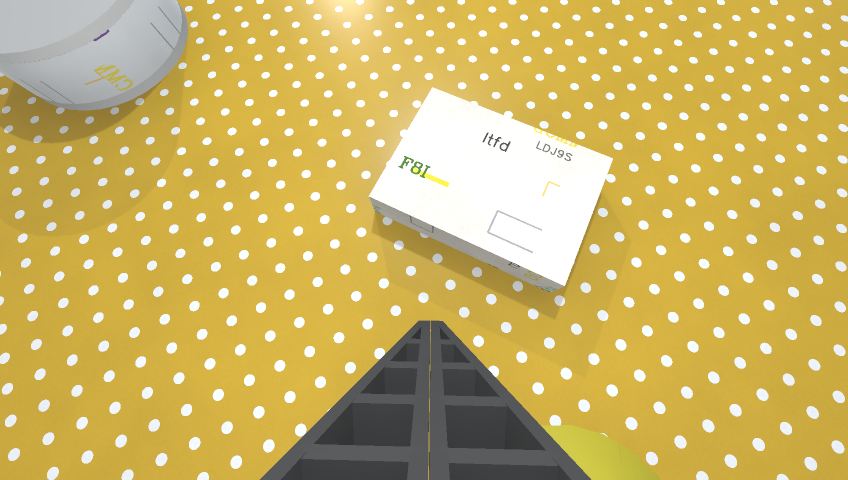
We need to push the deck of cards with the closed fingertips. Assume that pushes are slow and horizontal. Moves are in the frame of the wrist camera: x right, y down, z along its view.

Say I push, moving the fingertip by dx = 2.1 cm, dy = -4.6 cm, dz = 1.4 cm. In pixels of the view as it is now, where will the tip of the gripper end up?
(479, 211)

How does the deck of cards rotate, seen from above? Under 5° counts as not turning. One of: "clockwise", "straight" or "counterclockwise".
straight
